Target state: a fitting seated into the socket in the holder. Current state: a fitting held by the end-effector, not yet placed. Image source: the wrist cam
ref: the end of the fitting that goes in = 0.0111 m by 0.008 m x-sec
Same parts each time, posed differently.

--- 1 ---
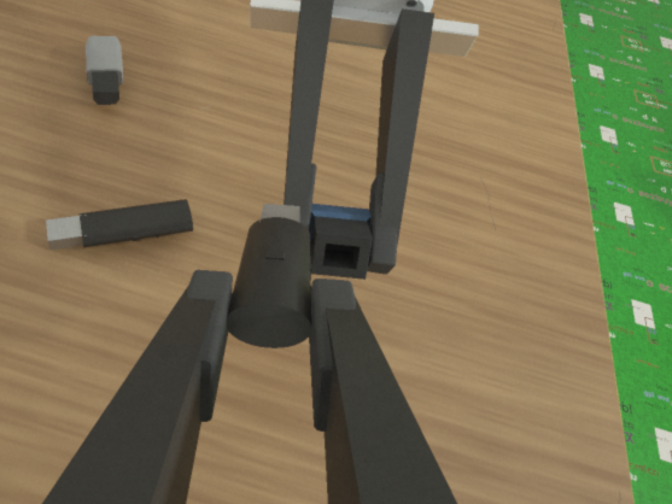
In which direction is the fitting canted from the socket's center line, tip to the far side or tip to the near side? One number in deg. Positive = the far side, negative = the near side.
0

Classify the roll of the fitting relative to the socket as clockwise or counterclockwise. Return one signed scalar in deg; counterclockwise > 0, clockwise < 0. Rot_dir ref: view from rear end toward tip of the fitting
2

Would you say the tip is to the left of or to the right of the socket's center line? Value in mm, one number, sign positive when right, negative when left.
-18.0

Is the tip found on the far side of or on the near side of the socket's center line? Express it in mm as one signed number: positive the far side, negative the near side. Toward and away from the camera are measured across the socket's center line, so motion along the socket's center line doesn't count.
-19.9
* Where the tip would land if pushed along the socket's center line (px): (281, 205)

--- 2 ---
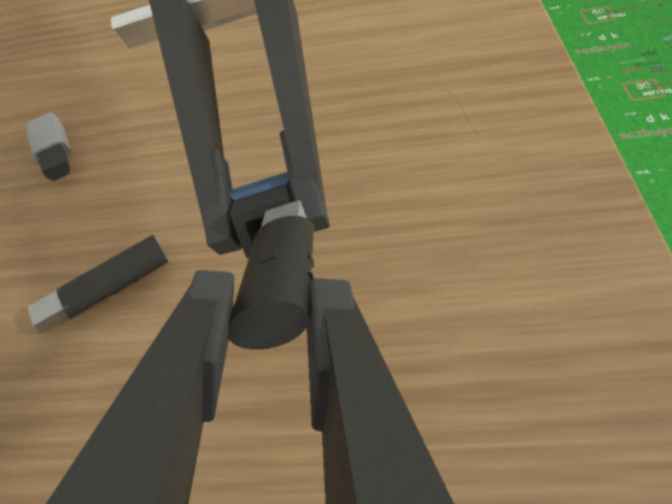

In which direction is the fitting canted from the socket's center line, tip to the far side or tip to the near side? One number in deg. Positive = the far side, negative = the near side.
-1

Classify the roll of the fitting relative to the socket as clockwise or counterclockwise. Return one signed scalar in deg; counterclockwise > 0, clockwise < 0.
2

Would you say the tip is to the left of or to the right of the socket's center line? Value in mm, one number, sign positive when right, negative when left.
6.4

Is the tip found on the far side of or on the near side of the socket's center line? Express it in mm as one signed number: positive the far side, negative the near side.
-4.8
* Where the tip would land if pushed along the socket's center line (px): (287, 216)

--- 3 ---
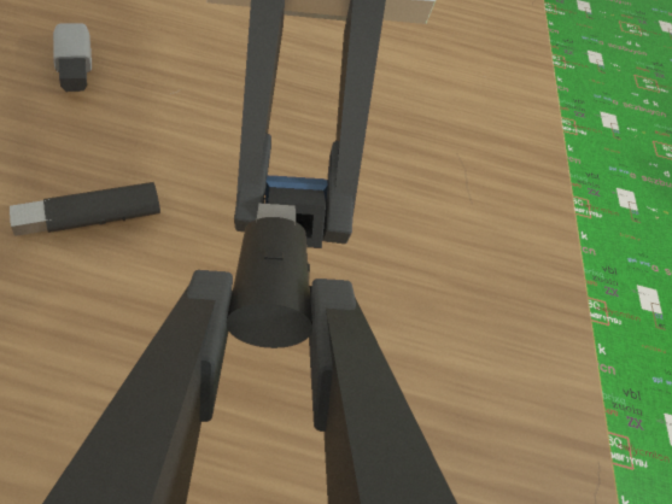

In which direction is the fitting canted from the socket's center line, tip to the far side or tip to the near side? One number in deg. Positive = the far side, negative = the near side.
0

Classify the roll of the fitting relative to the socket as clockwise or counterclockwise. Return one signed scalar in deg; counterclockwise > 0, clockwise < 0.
0

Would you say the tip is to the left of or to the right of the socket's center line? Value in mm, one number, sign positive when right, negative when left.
-6.1

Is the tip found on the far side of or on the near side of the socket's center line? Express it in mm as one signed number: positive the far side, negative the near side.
-6.3
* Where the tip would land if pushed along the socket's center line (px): (276, 206)

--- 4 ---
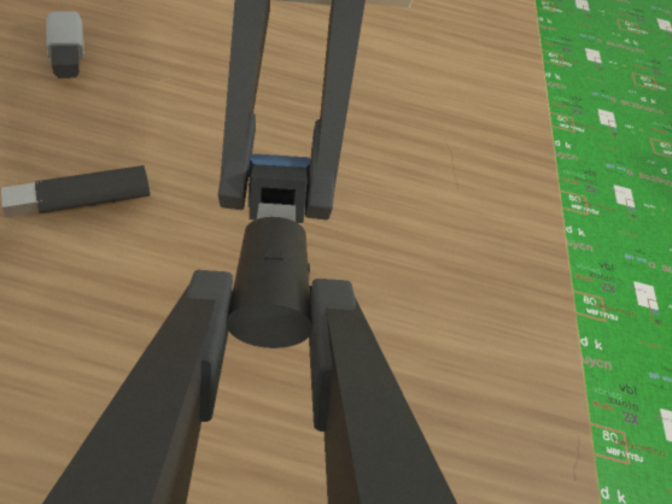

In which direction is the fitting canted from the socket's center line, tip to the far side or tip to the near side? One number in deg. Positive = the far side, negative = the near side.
0

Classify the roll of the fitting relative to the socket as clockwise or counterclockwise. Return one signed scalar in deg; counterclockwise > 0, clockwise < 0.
0

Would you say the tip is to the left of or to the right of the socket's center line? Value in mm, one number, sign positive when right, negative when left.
0.0

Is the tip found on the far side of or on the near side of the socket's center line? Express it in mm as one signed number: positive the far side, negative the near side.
0.0
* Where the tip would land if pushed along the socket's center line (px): (277, 200)

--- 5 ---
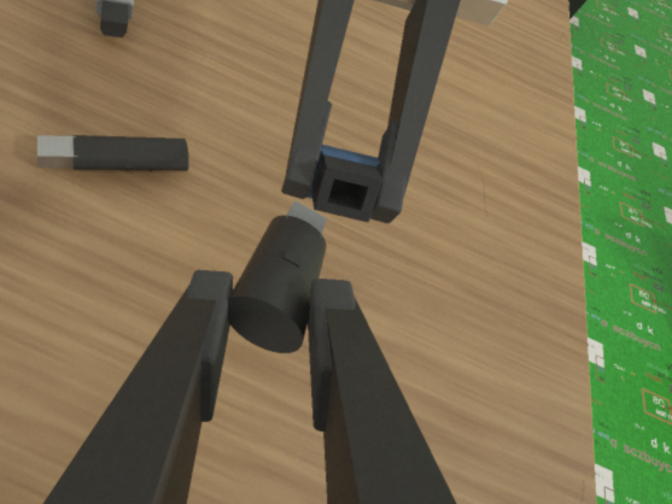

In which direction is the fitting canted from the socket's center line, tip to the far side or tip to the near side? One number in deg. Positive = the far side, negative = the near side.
2

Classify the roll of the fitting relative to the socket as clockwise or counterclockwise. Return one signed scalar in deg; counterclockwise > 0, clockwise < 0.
-14

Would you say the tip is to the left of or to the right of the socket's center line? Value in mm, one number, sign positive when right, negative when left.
-14.8

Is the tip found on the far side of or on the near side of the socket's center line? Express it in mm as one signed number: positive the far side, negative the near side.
1.3
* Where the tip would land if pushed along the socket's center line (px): (303, 207)
